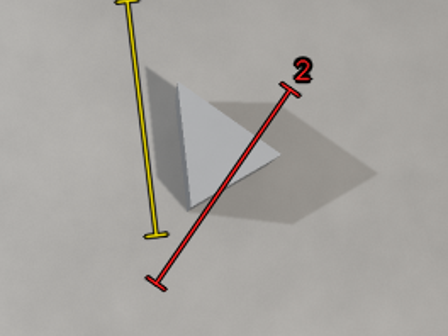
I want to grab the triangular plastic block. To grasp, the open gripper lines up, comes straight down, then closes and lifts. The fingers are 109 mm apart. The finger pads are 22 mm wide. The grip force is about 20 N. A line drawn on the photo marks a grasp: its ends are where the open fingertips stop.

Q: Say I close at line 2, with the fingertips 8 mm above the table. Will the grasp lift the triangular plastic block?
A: Yes
